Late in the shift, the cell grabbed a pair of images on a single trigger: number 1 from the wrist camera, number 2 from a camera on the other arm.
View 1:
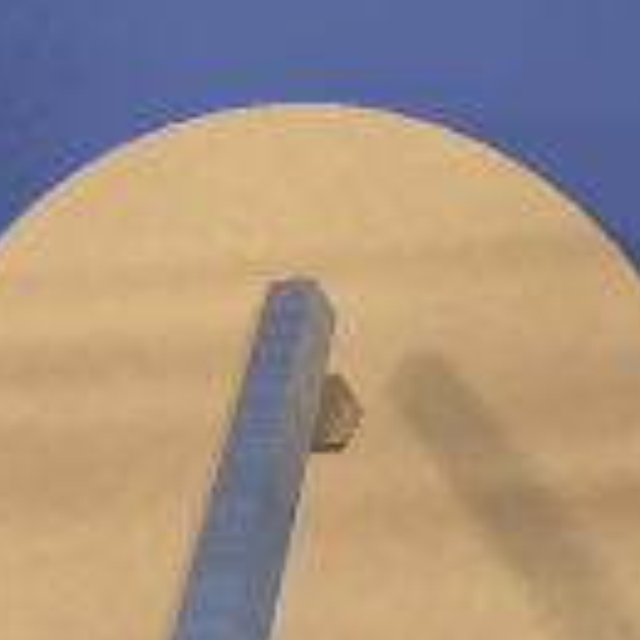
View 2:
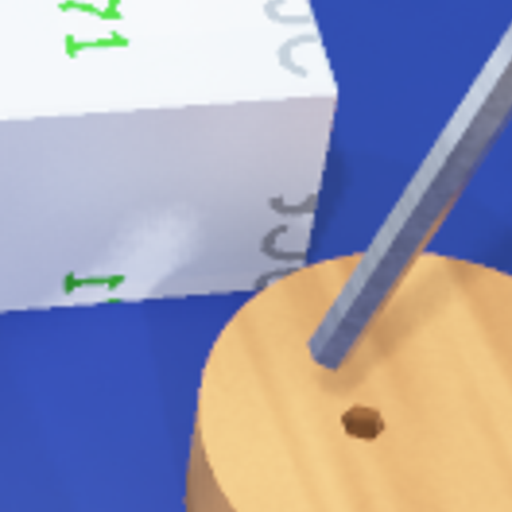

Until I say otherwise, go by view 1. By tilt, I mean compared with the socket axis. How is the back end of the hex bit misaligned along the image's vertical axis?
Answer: Tilted down
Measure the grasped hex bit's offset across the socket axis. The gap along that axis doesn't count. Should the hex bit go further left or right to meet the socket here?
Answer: right
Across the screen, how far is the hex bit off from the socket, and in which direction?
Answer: 0.9 mm to the left
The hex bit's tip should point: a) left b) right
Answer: a
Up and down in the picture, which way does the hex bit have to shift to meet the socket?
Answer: Down
